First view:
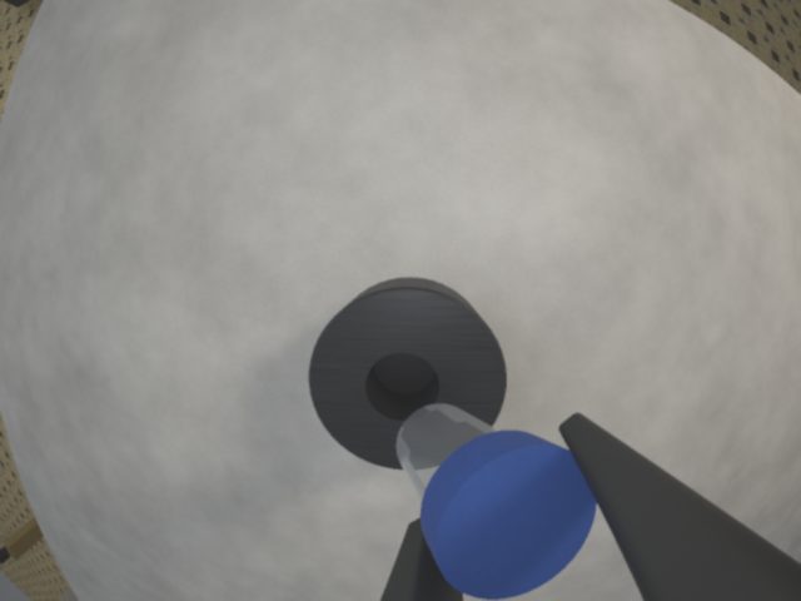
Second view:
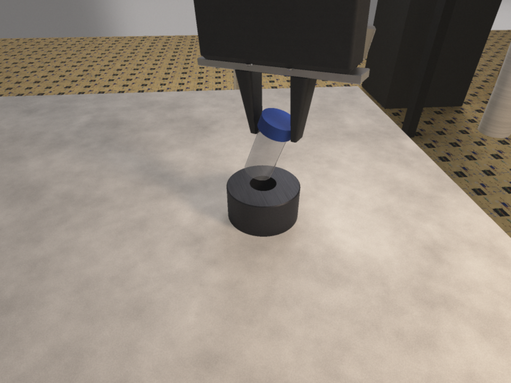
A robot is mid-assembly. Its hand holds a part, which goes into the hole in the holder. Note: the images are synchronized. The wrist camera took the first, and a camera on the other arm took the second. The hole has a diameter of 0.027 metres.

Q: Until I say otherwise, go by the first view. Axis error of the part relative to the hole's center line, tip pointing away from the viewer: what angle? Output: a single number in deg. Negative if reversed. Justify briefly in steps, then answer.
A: Tip at (436,443)
50 mm back along its center line: (503,509)
If it were straight, that would be at (445,564)
The difference has a component of 43.1 px toward the viewer
At about 3.43 px/mm, that's 43.1 / 3.43 = 12.6 mm
Its tail end leans asin(12.6 / 50) = 15° that way, so its tip points away from the viewer
So: 15
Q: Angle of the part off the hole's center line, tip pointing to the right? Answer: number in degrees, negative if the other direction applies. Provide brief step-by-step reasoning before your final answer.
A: Tip at (436,443)
50 mm back along its center line: (503,509)
If it were straight, that would be at (445,564)
The difference has a component of 53.6 px to the right
At about 5.1 px/mm, that's 53.6 / 5.1 = 10.5 mm
Its tail end leans asin(10.5 / 50) = 12° that way, so its tip points to the left
So: -12
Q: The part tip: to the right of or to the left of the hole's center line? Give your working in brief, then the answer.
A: Tip at (436,443), hole at (402,387)
Gap along the axis ≈ 23.0 mm
Pushed straight in, it lands at (434,411)
Its miss has a component of 32.3 px to the right
Scale that way ≈ 2.74 px/mm
Offset = 32.3 / 2.74 = 11.8 mm
So: right
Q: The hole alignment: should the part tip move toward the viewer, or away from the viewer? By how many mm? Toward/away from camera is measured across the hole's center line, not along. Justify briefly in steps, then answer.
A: The first view: tip at (436,443), hole at (402,387)
The second view: tip at (257,171), hole at (263,183)
Let g be the gap along the axis, d the offset away from the first view's camera, and s the offset to the right in the first view
s ≈ 11.8 mm
In the first view it looks 16.3 mm out along the axis: 0.38 g + 0.92 d - 0.1 s = 16.3
In the second view it looks 10.9 mm out along the axis: 0.82 g - 0.18 d - 0.54 s = 10.9
Solving: g = 23.1 mm, d = 9.4 mm
So: 9.4 mm toward
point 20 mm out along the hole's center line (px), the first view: (399,412)
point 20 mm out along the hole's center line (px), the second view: (263,166)
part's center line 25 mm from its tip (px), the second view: (266,150)
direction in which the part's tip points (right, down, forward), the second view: [-0.30, 0.69, 0.66]
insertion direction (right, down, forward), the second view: [0.00, 0.81, 0.59]
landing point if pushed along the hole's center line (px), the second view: (257,191)
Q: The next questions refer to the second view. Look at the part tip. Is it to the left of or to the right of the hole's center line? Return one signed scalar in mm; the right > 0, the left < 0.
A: -5.4
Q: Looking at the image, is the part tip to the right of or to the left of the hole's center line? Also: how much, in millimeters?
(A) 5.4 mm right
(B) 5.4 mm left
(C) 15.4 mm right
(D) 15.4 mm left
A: B
